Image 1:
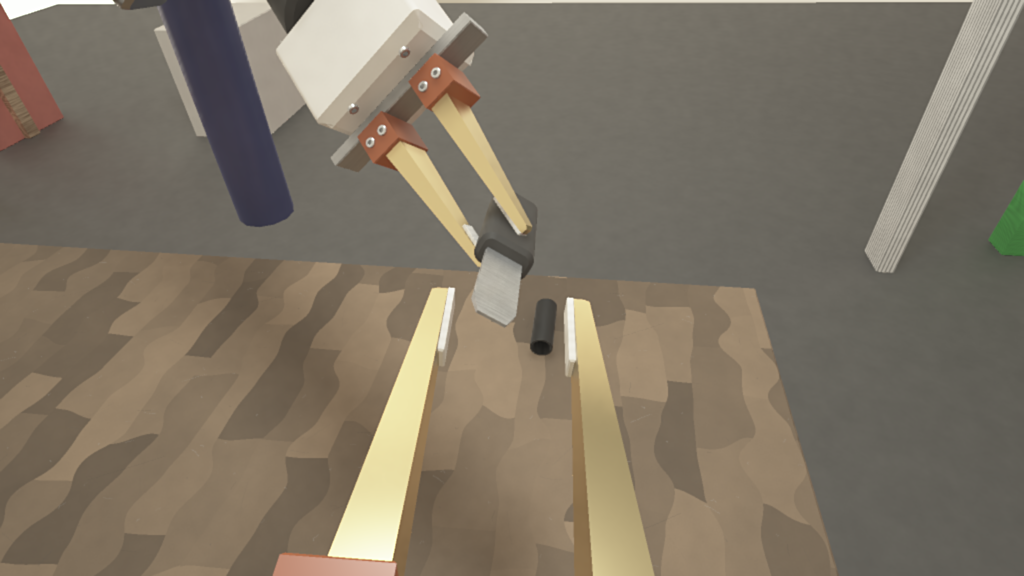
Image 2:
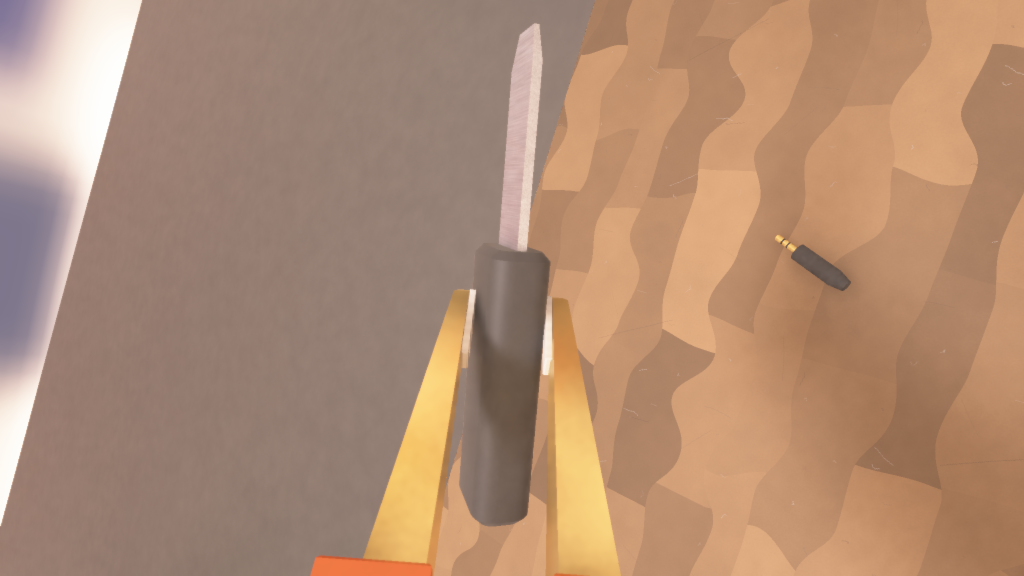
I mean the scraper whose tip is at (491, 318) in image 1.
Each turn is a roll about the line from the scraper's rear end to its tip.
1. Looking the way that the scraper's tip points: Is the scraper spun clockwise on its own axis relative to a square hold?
Yes

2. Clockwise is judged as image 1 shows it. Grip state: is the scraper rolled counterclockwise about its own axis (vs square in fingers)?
Yes

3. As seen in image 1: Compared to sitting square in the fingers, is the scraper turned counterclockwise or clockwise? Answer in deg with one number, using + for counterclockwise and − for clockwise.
+17
